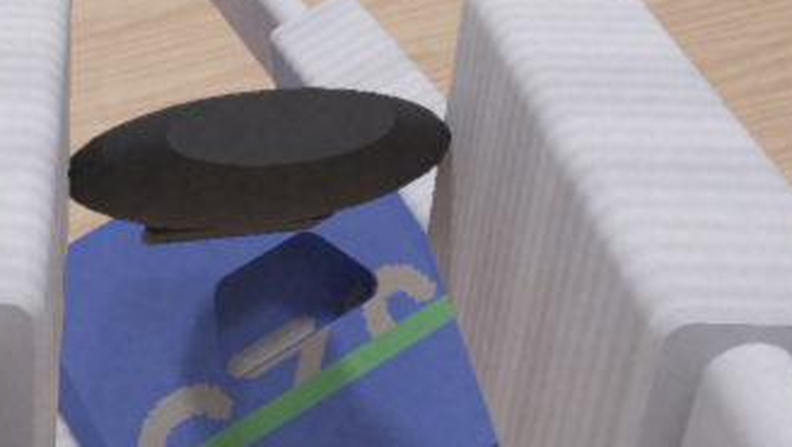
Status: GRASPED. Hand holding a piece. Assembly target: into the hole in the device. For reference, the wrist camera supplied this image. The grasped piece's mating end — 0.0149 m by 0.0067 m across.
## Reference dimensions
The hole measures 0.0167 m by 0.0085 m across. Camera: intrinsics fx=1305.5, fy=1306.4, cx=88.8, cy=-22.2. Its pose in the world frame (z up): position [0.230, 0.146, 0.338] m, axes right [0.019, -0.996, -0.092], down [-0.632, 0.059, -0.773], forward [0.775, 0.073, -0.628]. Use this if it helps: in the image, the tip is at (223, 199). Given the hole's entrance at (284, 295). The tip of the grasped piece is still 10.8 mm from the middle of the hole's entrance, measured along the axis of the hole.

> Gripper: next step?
Swing the piece's tail end 3° up in the image, pivoting on its tip. Turn it 24° counterclockwise, as seen from its tail end. Move the piece 6.4 mm right and 7.2 mm down in the image. Then push it straight in.

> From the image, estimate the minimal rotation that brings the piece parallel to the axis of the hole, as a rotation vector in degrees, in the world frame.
[0, 3, 0]

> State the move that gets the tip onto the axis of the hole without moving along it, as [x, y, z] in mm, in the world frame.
[-6.0, -6.2, -4.3]

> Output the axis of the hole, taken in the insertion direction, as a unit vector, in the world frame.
[0.53, 0.08, -0.85]
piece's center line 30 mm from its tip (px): (266, 145)
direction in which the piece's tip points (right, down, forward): [0.01, 0.28, 0.96]
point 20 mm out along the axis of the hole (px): (318, 271)
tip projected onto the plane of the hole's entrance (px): (212, 218)
